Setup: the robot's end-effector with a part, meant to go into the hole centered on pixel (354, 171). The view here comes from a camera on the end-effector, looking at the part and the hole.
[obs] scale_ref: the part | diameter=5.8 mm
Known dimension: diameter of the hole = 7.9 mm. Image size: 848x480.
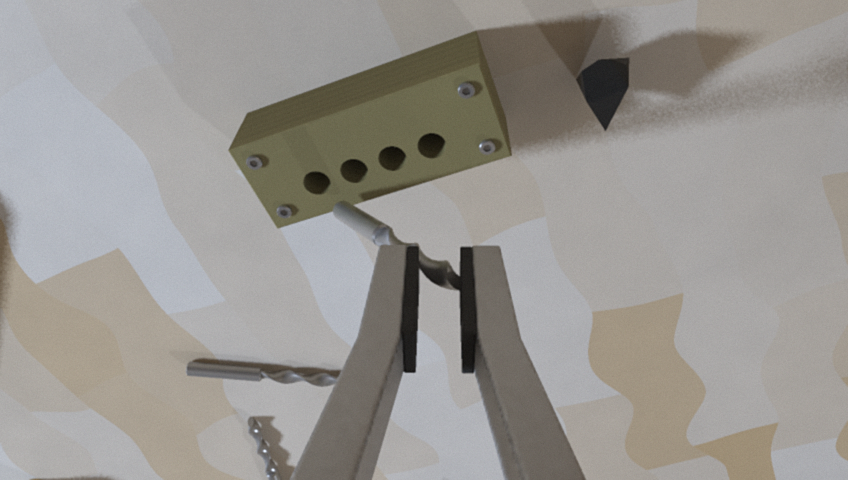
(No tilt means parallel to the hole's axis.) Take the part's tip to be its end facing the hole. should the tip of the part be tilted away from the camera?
no
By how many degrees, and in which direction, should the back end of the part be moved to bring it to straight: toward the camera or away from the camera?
27°, away from the camera
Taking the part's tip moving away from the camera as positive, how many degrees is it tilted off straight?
27°
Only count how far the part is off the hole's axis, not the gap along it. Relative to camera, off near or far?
Far
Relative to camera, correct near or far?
Near
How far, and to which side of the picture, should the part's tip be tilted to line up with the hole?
23° to the right
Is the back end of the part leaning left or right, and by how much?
Right, 23°
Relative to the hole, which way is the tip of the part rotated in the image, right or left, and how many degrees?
Left, 23 degrees
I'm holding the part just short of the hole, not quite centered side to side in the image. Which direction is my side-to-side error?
Leftward.
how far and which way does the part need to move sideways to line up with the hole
1.2 mm right
